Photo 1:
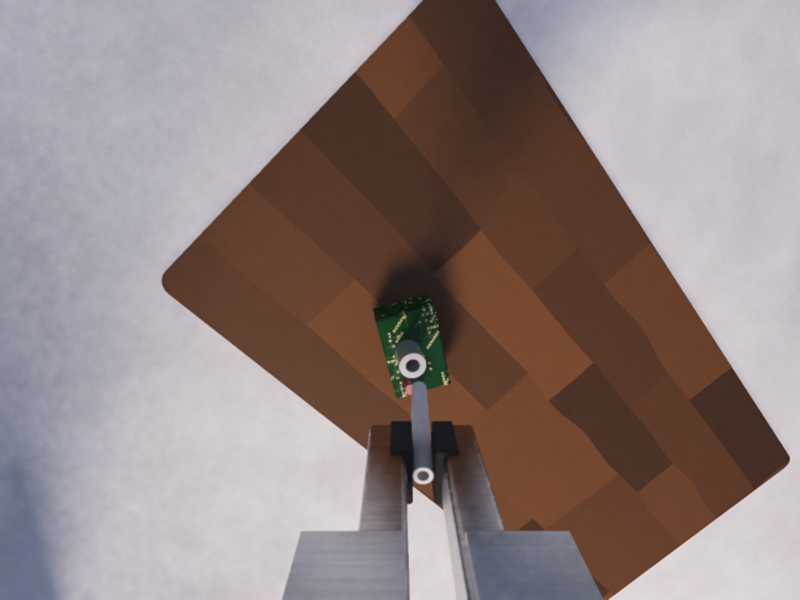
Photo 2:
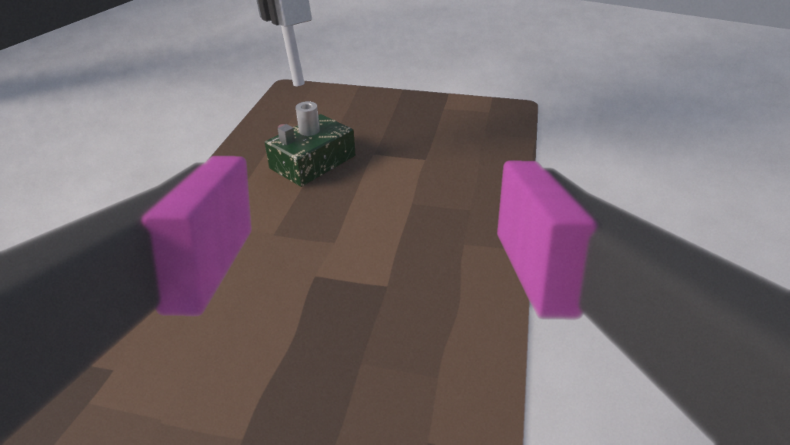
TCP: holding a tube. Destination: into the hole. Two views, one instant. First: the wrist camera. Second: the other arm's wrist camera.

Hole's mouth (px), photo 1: (412, 365)
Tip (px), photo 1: (418, 388)
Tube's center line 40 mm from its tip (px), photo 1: (422, 454)
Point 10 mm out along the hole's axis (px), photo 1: (416, 376)
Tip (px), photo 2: (299, 84)
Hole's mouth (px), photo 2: (306, 106)
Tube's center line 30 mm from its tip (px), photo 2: (288, 30)
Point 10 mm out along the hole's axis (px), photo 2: (304, 90)
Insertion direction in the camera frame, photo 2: [0.01, 0.78, 0.63]
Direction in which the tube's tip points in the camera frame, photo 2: [0.11, 0.85, 0.52]
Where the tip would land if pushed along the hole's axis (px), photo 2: (302, 107)
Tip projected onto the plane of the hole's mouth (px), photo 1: (412, 371)
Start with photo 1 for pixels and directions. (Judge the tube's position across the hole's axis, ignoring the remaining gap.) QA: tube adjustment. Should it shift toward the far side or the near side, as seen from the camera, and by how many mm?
Near side, 2.7 mm
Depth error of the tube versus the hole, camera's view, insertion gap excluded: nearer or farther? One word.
farther
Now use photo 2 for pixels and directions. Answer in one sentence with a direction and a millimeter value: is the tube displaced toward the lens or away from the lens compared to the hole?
It is displaced 1.1 mm toward the lens.
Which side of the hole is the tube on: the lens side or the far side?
the lens side
